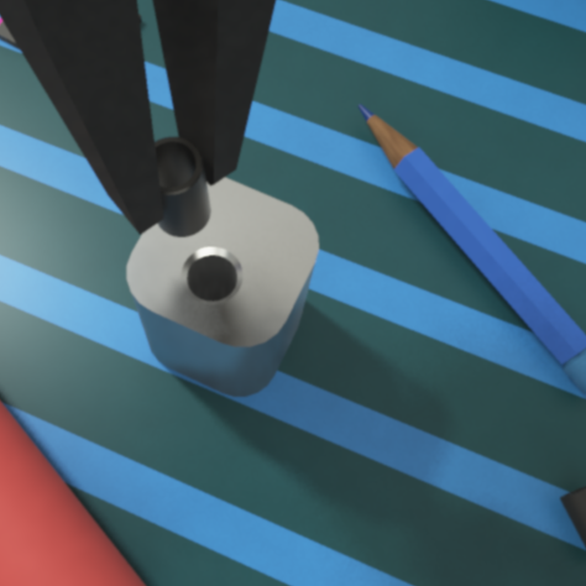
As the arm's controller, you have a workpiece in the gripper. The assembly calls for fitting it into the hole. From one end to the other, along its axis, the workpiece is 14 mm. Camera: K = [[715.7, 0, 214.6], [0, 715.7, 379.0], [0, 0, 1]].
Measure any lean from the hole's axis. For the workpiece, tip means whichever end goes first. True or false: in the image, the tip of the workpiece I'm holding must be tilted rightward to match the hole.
False
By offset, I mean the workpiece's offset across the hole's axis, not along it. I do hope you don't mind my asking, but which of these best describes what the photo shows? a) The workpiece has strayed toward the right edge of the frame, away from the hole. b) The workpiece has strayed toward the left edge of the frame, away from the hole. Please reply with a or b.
b
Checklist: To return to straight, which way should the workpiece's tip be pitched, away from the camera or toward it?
The tip should be pitched 2.4° toward the camera.
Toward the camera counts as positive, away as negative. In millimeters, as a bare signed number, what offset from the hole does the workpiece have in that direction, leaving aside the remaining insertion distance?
-3.4
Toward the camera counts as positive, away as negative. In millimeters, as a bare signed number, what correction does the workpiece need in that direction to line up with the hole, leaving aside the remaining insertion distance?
3.4
